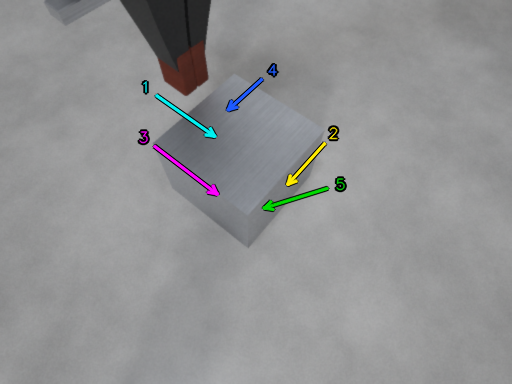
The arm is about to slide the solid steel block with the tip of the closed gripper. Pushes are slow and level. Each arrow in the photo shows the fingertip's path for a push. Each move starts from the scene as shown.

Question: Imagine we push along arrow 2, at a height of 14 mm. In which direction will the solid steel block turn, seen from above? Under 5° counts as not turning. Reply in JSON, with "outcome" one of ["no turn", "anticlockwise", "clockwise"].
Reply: {"outcome": "clockwise"}

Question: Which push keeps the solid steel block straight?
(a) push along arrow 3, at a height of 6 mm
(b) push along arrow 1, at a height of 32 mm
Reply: (b)
